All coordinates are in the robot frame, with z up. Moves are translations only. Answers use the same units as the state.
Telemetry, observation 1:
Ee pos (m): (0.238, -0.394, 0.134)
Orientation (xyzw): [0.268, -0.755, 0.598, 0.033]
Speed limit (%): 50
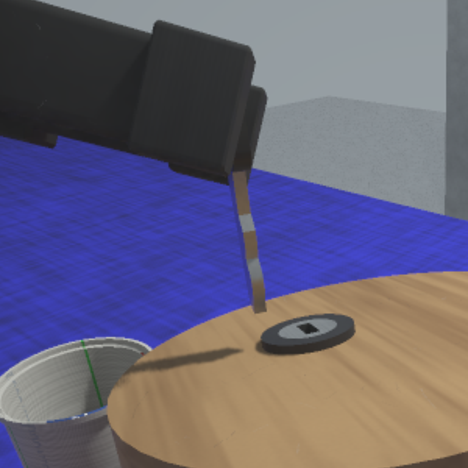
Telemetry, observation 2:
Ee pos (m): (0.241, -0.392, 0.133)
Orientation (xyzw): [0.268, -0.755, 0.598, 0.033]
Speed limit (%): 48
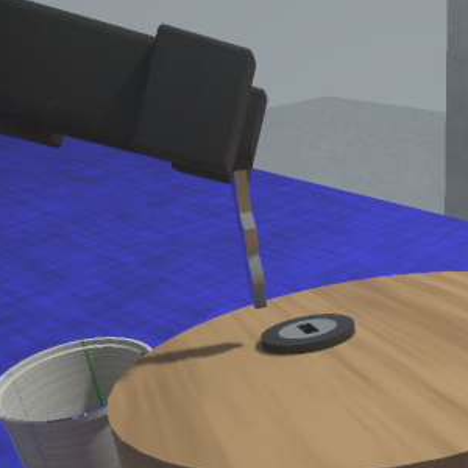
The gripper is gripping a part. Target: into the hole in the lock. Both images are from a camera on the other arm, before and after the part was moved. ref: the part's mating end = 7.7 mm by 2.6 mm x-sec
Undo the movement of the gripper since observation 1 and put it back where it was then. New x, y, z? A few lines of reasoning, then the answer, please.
Now at (0.241, -0.392, 0.133)
Move by (-0.003, -0.002, 0.001)
x: 0.241 - 0.003 = 0.238
y: -0.392 - 0.002 = -0.394
z: 0.133 + 0.001 = 0.134
=> (0.238, -0.394, 0.134)
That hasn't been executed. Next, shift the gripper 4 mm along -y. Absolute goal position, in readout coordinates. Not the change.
(0.241, -0.396, 0.133)
